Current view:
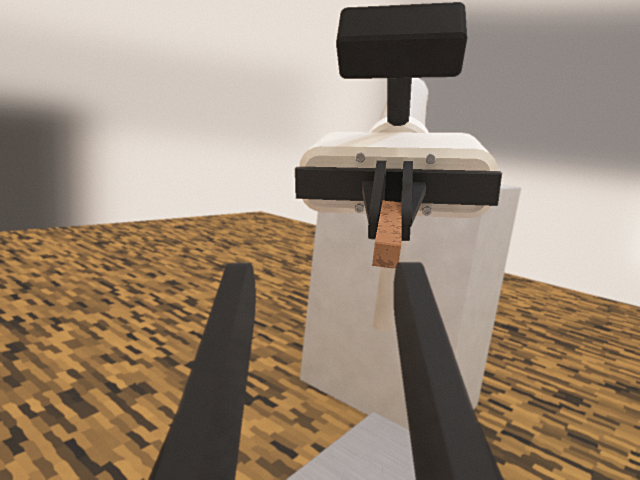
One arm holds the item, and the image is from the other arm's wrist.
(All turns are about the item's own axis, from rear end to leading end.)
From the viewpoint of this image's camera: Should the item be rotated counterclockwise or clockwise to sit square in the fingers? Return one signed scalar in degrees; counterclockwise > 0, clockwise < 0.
5
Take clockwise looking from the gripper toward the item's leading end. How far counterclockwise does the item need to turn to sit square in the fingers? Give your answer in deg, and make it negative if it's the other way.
-5
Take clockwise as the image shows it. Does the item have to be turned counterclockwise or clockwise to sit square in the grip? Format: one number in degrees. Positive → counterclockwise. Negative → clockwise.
5
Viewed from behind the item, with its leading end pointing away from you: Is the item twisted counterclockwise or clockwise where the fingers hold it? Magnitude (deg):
5 degrees counterclockwise
